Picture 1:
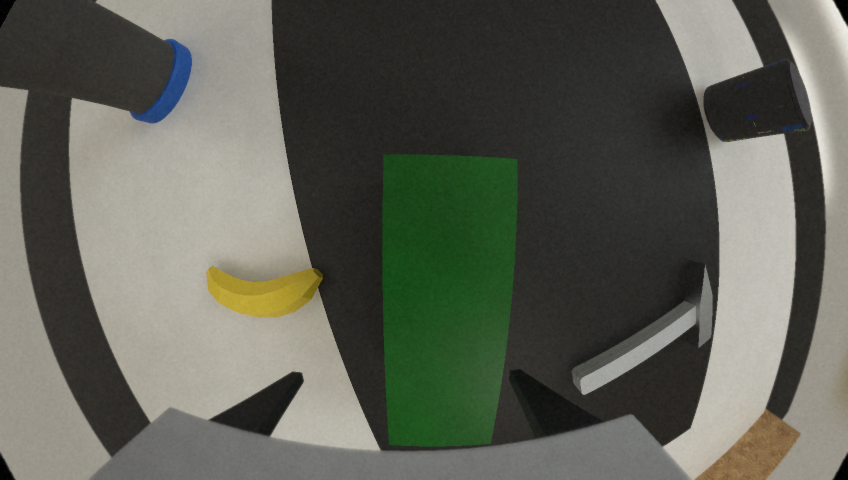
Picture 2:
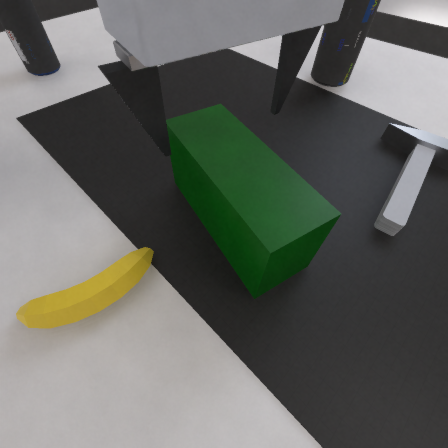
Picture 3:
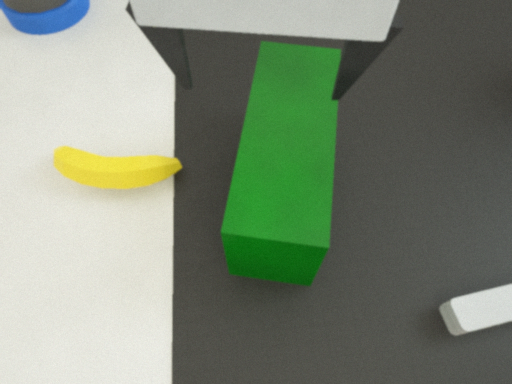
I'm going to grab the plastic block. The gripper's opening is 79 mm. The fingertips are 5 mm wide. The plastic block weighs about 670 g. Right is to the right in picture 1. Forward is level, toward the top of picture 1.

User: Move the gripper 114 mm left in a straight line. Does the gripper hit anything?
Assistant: No
